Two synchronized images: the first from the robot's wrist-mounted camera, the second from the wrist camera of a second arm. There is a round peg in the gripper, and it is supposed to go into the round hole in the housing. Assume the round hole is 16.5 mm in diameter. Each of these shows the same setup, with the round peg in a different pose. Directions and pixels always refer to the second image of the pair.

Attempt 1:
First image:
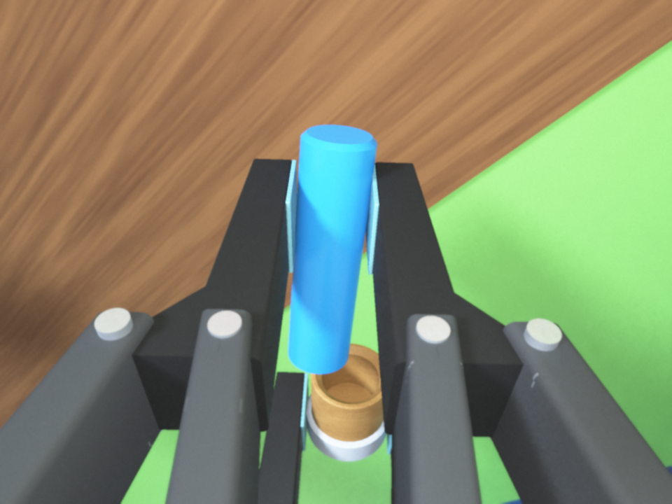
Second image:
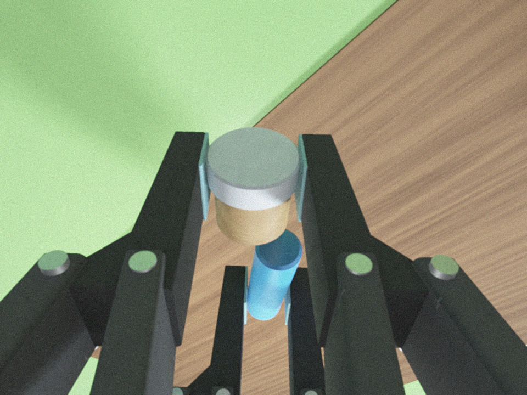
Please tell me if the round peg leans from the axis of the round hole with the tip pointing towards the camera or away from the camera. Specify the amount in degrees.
10 deg towards

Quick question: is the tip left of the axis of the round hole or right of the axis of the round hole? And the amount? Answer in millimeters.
9 mm right

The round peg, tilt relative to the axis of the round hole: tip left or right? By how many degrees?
4 deg right

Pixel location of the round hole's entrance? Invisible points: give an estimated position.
[252, 217]

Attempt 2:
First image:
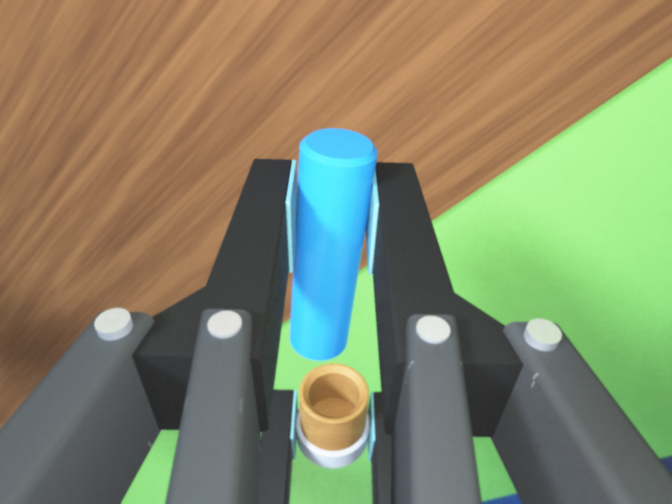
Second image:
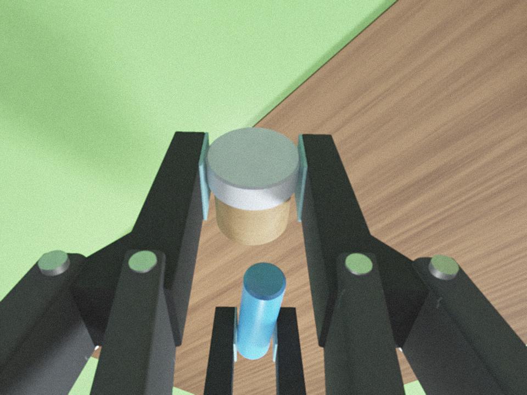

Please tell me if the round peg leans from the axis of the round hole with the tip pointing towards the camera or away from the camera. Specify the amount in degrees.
1 deg towards

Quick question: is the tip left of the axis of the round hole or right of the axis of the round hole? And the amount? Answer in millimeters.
5 mm right

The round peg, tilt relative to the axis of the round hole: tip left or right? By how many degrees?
4 deg right

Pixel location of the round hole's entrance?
[252, 217]
